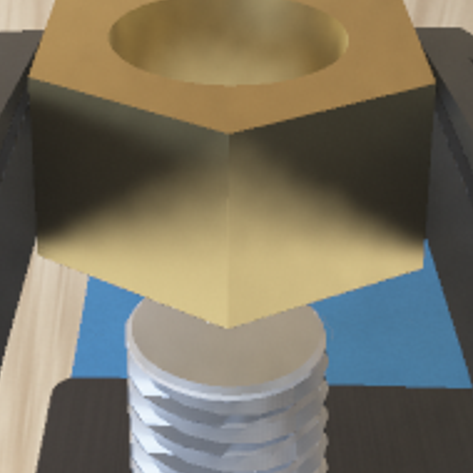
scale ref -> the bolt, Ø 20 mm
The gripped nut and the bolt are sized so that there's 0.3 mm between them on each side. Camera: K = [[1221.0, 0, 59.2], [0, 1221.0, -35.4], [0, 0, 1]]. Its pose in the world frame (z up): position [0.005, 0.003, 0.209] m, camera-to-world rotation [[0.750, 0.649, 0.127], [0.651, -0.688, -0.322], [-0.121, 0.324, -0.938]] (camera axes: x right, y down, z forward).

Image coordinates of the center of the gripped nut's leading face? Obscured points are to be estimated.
(225, 207)
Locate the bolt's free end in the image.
(224, 326)
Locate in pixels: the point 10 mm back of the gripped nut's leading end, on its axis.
(226, 107)
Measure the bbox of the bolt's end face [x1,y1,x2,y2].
[131, 274, 319, 386]
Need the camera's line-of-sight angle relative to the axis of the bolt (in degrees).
55°
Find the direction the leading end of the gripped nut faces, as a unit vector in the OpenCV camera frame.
[0.04, 0.94, 0.33]
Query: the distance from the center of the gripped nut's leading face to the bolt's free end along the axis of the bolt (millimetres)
14.7 mm
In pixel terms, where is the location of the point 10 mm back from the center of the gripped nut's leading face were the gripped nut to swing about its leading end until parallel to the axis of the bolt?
(224, 107)
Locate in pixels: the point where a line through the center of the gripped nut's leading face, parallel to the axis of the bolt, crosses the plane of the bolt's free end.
(227, 343)
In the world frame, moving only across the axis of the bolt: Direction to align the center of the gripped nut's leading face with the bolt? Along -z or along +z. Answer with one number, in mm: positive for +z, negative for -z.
-2.7
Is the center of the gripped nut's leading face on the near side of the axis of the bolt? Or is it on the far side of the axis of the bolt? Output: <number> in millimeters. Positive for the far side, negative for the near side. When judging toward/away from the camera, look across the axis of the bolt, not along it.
-2.7
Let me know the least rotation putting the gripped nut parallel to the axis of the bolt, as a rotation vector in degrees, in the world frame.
[0, 0, 1]
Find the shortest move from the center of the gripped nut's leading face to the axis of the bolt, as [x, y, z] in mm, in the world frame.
[-0.2, -0.2, -2.7]
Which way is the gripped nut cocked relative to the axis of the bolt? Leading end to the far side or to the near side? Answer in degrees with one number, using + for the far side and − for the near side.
1
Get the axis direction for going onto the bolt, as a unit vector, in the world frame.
[0.70, -0.72, 0.00]
